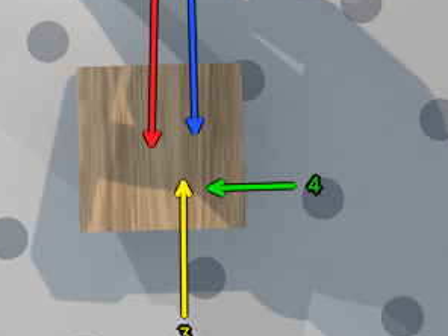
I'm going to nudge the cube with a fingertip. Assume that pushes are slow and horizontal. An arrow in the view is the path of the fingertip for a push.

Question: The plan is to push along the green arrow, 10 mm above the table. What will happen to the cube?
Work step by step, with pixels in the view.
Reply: The push goes from (293, 185) to (210, 188).
In the view, it goes mostly left.
The center of mass is at (169, 148).
The push's line passes below the center of mass.
Pushing left, below the center of mass, turns it clockwise.
Answer: It slides, and turns clockwise by about 20° (seen from above).
